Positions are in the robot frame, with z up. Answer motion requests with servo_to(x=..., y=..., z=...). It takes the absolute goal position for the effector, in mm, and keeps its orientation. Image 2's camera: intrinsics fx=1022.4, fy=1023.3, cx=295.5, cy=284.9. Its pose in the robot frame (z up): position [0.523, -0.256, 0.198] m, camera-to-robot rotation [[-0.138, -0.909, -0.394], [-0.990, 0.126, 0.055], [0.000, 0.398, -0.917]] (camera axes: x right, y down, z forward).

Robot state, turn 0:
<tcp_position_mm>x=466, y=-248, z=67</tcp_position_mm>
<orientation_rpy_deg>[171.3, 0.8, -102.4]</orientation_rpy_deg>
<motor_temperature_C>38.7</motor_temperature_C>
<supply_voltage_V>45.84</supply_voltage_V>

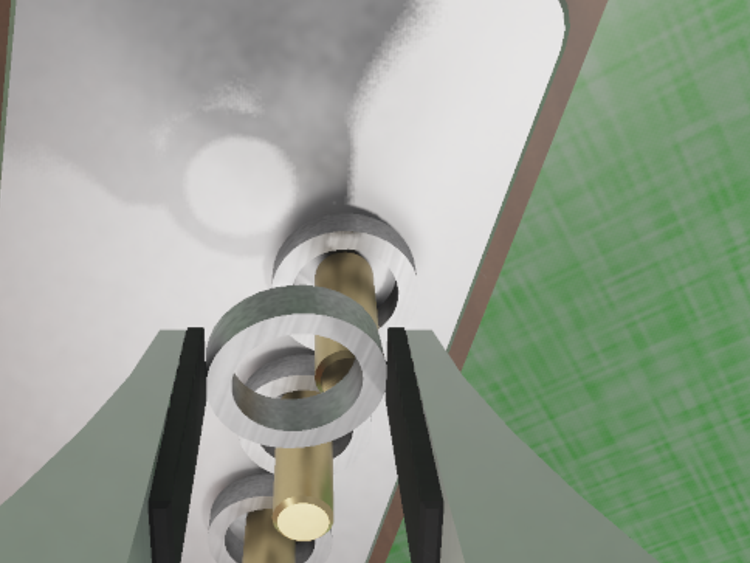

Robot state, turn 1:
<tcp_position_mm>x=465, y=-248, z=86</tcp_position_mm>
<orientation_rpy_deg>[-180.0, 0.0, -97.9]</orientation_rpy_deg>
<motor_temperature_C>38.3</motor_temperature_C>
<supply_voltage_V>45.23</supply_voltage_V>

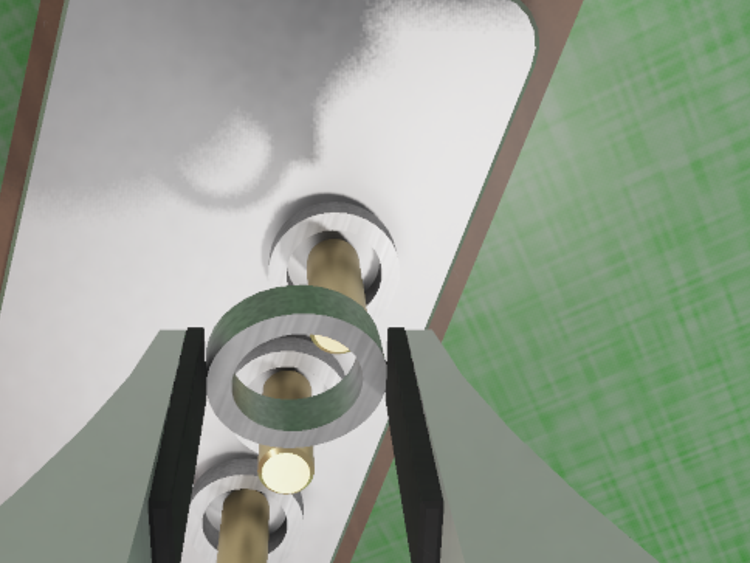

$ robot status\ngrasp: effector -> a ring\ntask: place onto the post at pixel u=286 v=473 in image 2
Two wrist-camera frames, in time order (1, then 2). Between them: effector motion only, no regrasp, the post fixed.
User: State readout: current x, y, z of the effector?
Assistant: x=465, y=-248, z=86

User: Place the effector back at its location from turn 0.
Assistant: servo_to(x=466, y=-248, z=67)
